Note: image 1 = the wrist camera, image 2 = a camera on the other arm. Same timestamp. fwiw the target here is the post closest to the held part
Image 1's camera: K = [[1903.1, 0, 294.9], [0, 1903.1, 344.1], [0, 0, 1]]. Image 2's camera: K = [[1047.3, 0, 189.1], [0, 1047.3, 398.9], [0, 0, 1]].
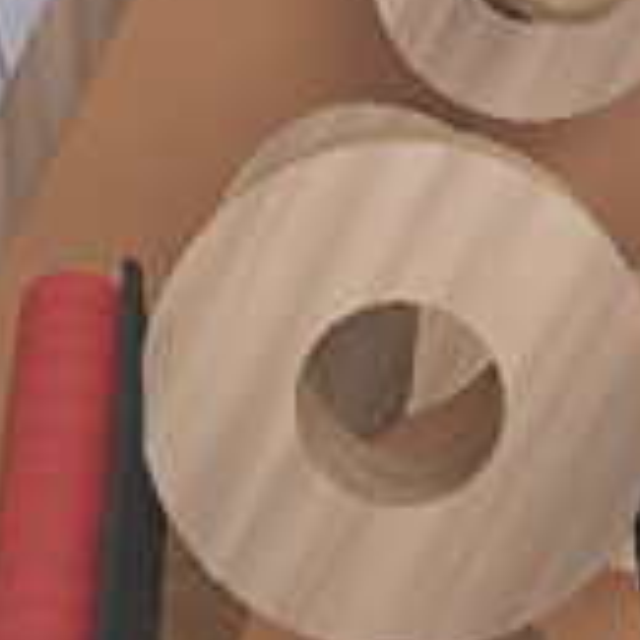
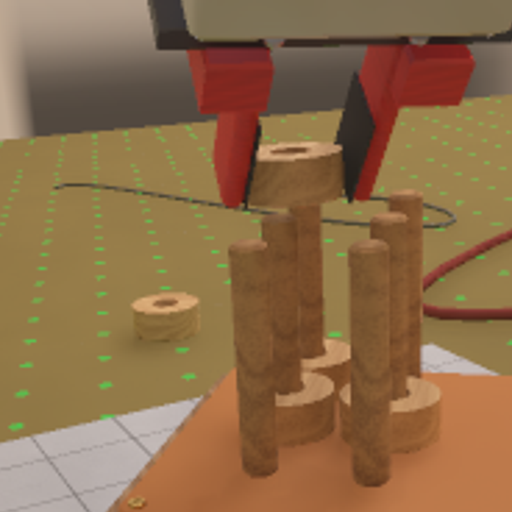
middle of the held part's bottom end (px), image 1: [405, 359]
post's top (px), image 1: [333, 380]
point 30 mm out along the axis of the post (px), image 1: [296, 506]
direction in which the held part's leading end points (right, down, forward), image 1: [0.08, -0.19, 0.98]
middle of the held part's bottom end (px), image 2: [291, 197]
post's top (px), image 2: [278, 215]
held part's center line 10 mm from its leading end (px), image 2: [290, 161]
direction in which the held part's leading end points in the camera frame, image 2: [0.08, 0.93, 0.37]
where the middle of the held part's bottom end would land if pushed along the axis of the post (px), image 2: [292, 212]
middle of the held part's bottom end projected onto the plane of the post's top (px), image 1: [406, 346]
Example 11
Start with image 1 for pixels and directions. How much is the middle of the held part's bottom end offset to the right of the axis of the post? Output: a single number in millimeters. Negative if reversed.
4.6
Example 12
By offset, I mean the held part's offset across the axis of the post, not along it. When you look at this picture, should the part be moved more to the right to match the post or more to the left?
left
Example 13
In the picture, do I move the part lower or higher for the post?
Move it lower in the picture.
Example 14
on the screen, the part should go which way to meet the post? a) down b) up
a
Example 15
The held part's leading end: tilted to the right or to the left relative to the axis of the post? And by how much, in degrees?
0 deg
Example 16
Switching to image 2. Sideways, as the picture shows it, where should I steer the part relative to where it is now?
Further left
